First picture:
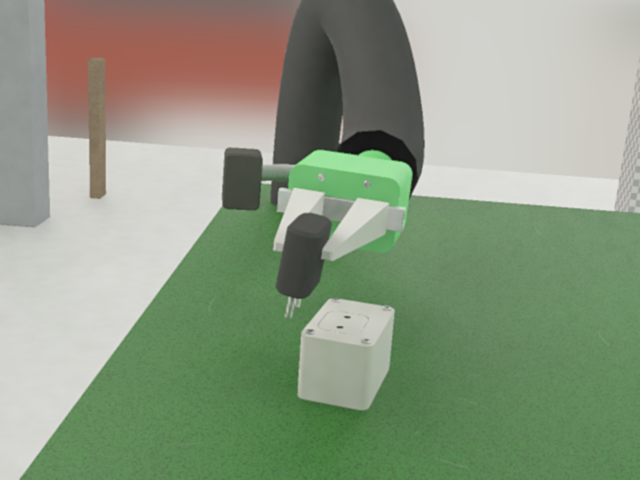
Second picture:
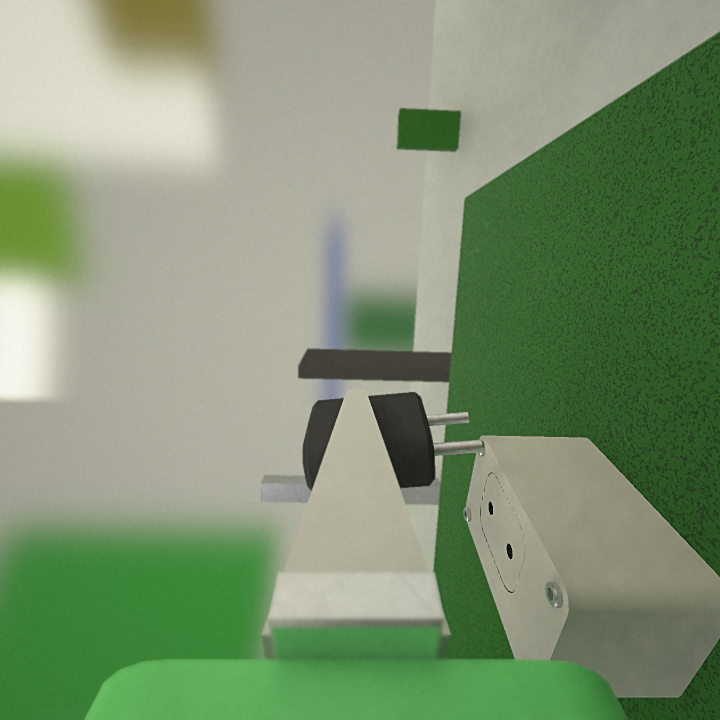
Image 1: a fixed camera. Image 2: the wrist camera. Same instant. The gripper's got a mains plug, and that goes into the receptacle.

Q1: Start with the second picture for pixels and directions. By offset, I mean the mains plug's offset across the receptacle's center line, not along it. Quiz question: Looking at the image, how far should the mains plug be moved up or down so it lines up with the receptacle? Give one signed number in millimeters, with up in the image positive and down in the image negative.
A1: -34.3 mm
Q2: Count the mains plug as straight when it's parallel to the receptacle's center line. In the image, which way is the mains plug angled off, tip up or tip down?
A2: Tip up
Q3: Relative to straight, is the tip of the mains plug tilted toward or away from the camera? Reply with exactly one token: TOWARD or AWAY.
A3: TOWARD
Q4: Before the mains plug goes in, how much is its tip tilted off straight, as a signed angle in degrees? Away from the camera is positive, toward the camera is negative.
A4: -7°
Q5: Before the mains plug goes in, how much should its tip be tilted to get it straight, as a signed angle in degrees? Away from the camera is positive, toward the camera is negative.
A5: +7°
